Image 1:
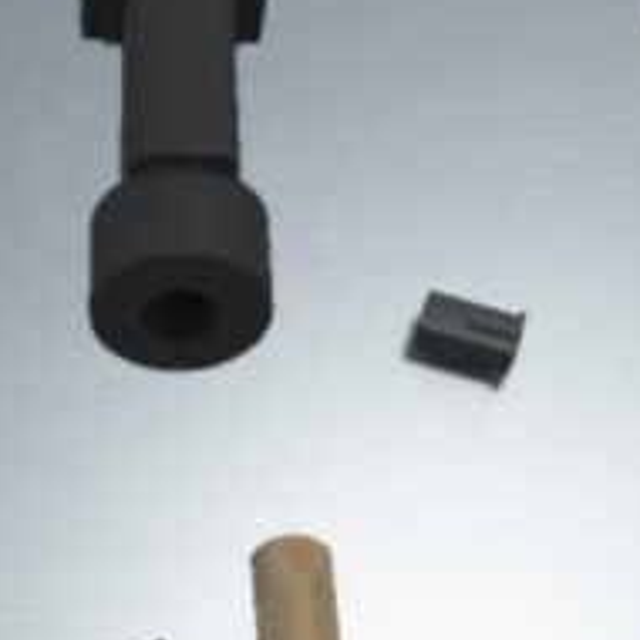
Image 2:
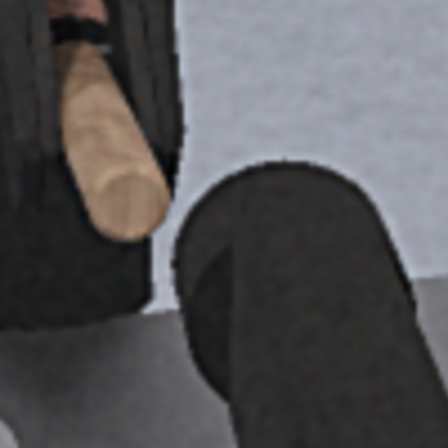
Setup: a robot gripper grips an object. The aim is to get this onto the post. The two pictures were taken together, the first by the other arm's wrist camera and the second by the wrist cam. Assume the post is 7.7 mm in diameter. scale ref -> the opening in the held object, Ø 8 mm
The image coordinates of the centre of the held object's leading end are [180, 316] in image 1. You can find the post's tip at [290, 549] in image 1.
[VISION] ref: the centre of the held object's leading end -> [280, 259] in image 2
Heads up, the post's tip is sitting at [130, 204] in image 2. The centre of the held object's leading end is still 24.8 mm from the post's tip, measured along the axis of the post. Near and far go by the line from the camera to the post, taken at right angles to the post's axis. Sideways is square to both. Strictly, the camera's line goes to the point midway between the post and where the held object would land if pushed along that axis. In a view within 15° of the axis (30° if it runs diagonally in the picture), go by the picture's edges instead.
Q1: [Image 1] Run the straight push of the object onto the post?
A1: No. Swing the object's tail end 6° towards the camera, pivoting on its leading end. Shift the object 8.7 mm right and 4.1 mm away from the camera. Then slide it straight on.
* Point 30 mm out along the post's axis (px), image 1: [266, 289]
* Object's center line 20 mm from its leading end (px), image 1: [177, 171]
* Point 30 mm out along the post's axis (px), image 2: [180, 316]
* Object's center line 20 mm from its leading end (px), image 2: [316, 368]
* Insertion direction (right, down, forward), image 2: [-0.04, -0.28, 0.96]
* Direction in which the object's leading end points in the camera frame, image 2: [0.00, -0.37, 0.93]
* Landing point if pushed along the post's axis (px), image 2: [229, 172]
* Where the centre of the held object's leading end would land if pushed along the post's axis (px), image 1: [195, 536]
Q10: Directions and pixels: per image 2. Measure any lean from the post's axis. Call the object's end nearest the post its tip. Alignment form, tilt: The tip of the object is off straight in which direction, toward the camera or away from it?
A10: The tip is off straight by 4° toward the camera.
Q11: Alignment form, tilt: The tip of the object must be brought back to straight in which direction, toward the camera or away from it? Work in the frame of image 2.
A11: The tip must be brought back 4° away from the camera.
